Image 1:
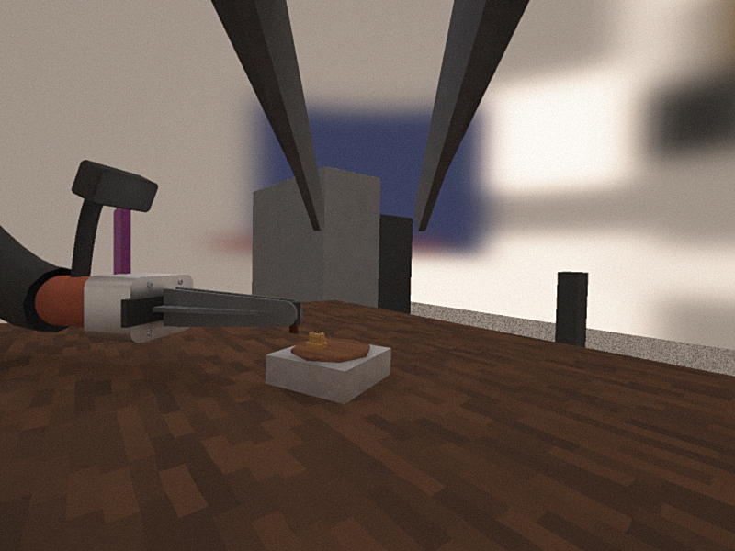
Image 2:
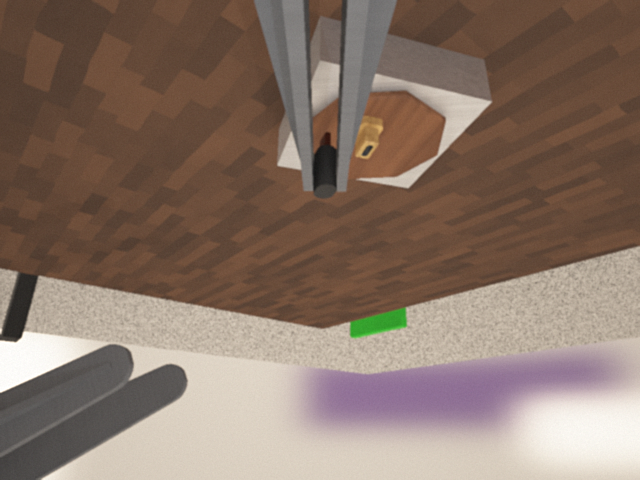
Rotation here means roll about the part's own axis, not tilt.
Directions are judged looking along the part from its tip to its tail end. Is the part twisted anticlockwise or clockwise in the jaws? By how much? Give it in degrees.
anticlockwise, 20 deg
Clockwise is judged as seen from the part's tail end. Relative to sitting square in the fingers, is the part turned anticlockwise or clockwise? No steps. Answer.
clockwise
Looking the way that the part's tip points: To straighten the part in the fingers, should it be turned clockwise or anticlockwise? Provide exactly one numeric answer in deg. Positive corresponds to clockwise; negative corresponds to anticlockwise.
-20
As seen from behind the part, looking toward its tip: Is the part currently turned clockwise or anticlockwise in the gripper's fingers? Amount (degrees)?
clockwise, 20 deg
